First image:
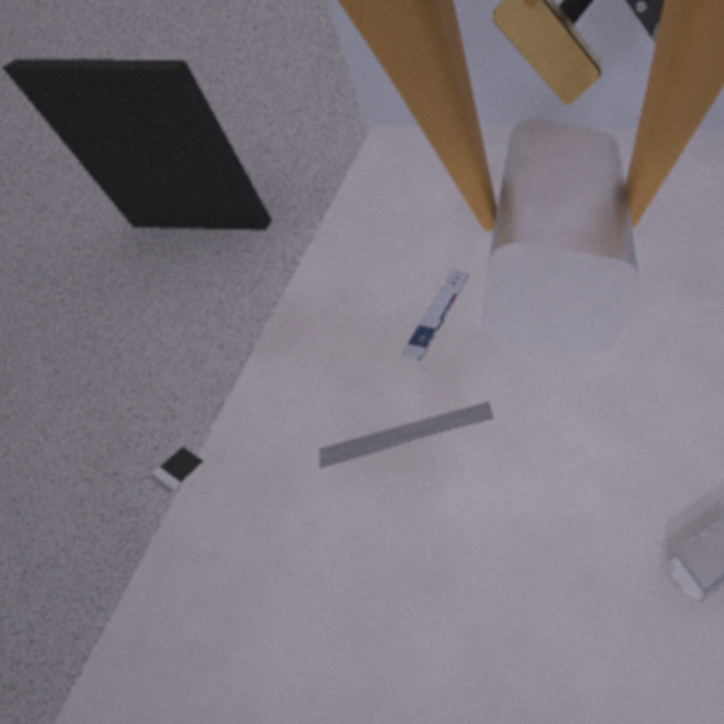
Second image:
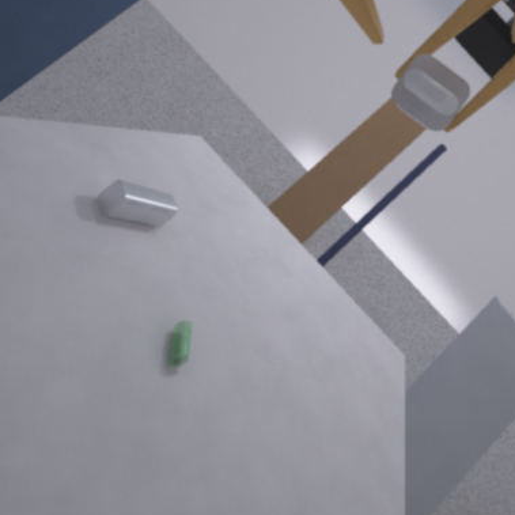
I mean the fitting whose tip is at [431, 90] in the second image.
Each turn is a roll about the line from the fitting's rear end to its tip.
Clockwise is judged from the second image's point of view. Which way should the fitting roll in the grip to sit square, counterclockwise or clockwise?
Clockwise
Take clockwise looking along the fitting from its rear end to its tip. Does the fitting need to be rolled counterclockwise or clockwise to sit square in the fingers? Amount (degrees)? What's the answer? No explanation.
Counterclockwise, 11 degrees
